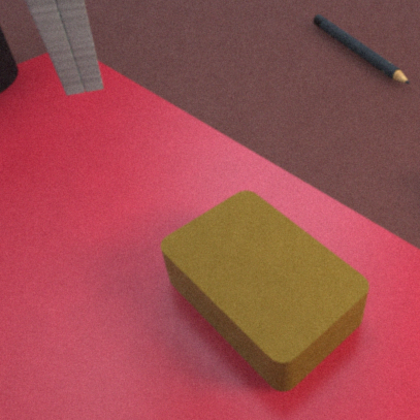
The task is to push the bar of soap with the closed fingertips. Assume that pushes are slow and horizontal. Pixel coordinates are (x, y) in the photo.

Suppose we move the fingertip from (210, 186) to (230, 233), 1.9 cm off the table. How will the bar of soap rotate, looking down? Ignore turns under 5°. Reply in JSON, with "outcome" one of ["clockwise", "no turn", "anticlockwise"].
{"outcome": "no turn"}
